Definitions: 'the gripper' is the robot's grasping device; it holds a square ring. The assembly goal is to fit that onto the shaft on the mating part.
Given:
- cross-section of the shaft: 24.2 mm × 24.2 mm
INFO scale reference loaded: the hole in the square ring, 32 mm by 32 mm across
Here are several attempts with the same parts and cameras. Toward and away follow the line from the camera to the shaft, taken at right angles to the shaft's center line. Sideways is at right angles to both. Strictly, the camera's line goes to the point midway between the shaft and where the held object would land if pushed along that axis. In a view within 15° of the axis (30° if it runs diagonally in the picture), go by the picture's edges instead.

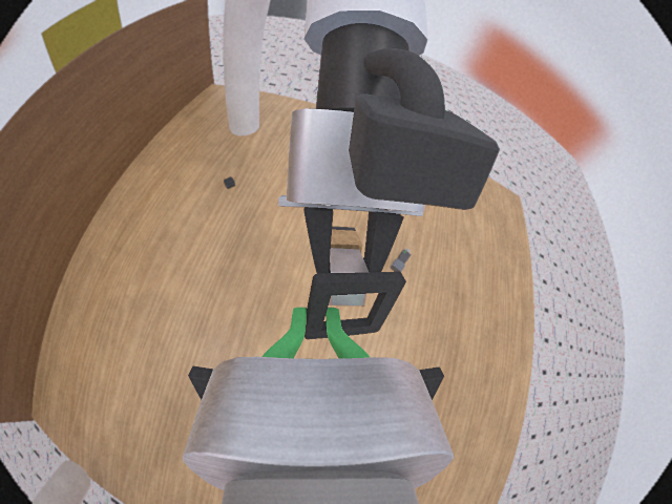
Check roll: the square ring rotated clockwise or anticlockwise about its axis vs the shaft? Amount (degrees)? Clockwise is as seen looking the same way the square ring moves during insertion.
clockwise, 4°
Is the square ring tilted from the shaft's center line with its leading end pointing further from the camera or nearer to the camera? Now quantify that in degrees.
nearer, 19°
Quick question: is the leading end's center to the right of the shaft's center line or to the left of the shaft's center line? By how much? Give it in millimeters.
left, 0.8 mm
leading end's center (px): (349, 303)

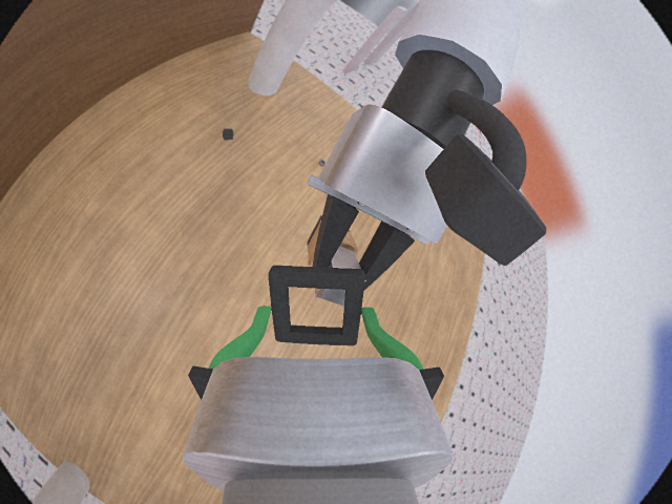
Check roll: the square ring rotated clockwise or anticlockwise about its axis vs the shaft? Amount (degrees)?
anticlockwise, 25°
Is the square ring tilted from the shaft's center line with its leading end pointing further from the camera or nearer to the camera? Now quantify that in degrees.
further, 4°
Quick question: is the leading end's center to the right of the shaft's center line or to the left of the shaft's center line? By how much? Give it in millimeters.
left, 16.1 mm
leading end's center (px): (316, 305)

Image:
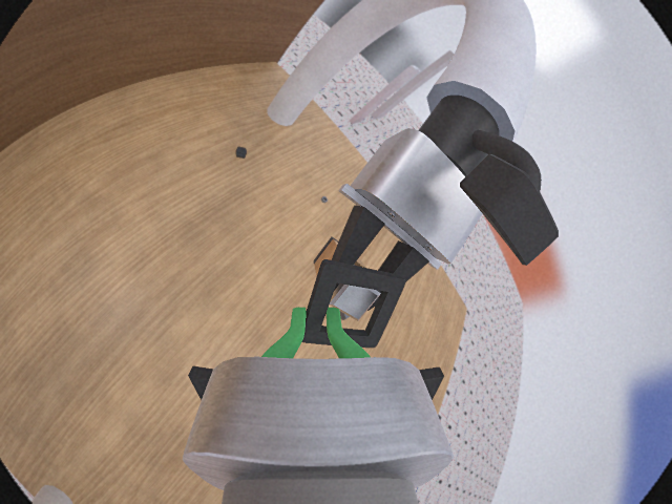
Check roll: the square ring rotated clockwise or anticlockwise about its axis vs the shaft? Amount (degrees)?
anticlockwise, 20°
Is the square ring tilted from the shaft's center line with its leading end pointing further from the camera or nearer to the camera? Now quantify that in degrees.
nearer, 6°
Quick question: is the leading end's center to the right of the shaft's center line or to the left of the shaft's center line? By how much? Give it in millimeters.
left, 4.5 mm
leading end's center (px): (350, 306)

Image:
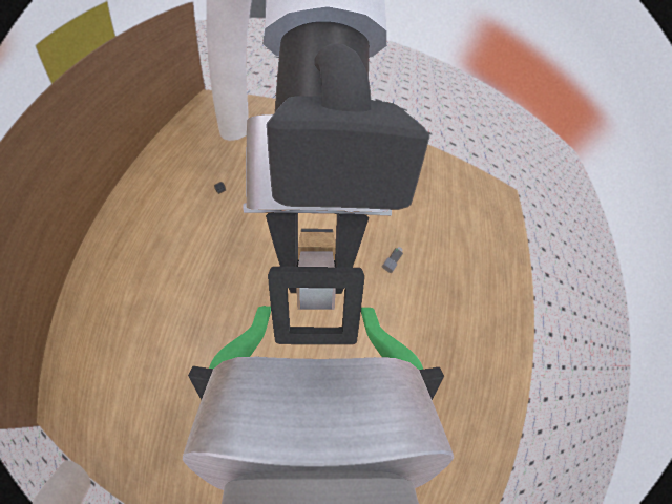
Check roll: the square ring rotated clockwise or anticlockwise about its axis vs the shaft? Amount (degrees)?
0°
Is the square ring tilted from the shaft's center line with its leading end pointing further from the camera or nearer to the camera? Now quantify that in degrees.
0°
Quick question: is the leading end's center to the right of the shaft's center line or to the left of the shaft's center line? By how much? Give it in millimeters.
0.0 mm
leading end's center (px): (316, 305)

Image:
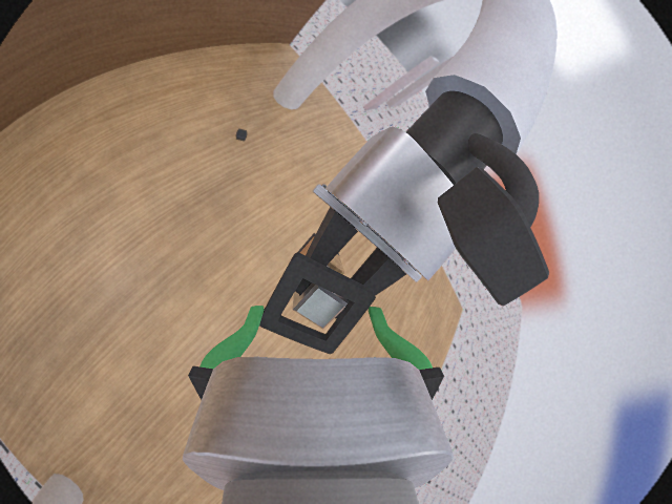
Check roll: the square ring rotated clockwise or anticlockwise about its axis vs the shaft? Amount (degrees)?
anticlockwise, 11°
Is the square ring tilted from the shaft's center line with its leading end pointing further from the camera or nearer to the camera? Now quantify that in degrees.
nearer, 2°
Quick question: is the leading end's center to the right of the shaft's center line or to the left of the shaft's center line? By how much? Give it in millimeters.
left, 3.1 mm
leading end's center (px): (315, 305)

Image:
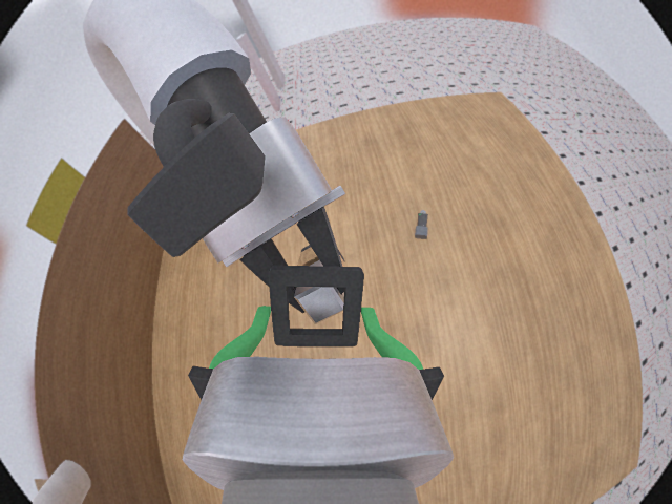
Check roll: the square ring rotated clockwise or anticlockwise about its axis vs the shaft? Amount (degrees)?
clockwise, 32°
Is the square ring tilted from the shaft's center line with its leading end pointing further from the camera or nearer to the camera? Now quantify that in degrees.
further, 1°
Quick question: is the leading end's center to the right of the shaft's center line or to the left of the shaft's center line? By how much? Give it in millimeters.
left, 2.8 mm
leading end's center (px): (316, 306)

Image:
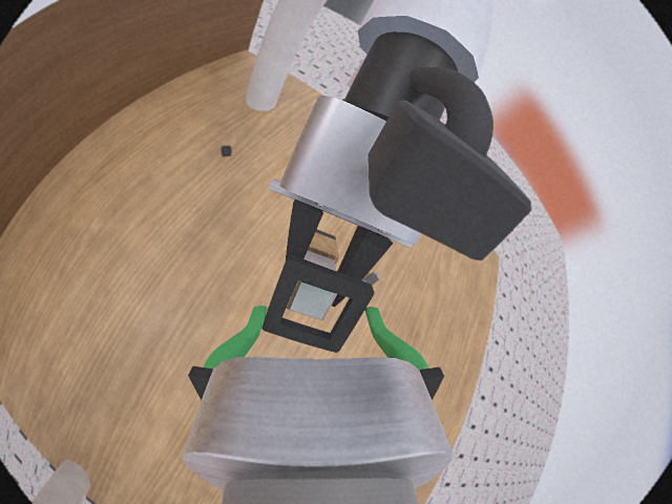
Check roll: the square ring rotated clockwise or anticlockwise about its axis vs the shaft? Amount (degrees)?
0°
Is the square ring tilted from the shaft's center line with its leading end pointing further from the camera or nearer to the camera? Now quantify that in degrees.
0°
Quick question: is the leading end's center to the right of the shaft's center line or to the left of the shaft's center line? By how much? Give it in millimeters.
right, 2.1 mm
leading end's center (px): (315, 305)
